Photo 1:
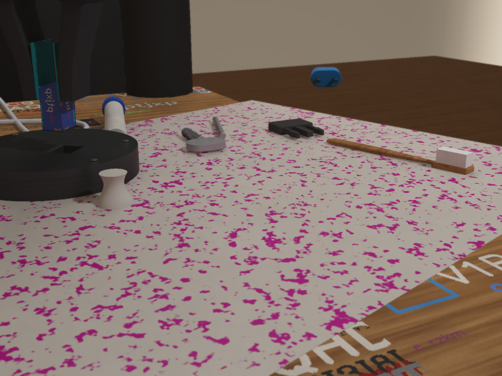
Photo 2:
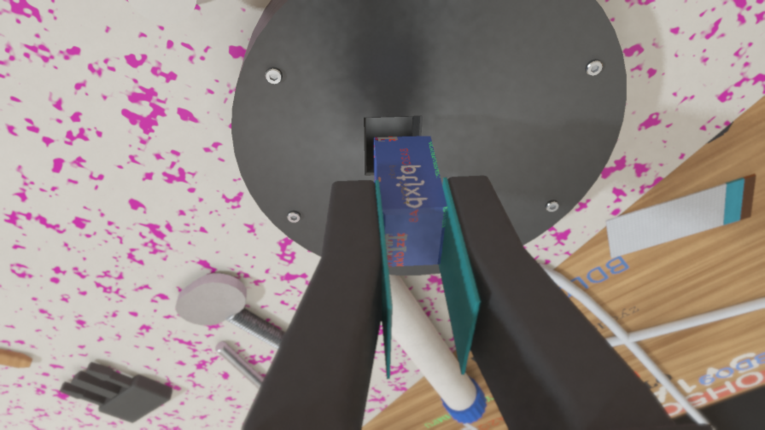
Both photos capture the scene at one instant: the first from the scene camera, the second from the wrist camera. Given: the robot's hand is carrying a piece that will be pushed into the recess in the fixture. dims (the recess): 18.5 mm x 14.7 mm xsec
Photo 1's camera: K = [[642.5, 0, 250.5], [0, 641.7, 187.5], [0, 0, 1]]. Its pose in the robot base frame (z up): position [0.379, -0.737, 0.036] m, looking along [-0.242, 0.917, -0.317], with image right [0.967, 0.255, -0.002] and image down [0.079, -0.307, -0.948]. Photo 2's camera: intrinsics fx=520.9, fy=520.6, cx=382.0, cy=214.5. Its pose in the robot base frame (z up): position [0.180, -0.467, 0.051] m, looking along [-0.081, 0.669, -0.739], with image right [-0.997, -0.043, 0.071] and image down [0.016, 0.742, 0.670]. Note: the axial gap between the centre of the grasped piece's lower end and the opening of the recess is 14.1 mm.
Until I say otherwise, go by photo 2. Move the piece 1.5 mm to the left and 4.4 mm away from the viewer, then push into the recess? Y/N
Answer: Yes. It's already straight, so go ahead.
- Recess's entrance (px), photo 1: [66, 148]
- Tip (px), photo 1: [59, 128]
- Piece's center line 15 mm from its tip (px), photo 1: [57, 104]
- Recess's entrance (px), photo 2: [392, 146]
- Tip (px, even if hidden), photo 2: [400, 163]
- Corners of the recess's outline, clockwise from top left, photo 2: [365, 119], [420, 117], [416, 172], [366, 174]
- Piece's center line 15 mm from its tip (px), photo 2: [406, 202]
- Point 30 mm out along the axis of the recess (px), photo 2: [403, 219]
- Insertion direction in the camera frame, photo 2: [-0.07, -0.67, 0.74]
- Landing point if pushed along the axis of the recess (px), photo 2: [395, 132]
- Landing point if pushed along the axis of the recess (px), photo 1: [61, 150]
